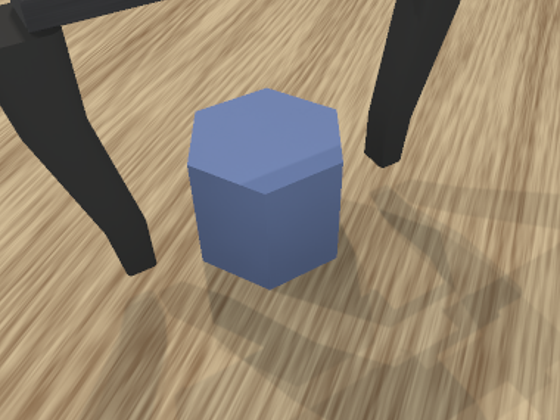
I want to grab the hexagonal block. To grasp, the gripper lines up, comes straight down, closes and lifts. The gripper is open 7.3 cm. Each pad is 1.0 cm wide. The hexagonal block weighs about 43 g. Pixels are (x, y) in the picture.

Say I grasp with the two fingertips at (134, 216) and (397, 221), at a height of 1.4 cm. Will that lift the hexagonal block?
Yes.
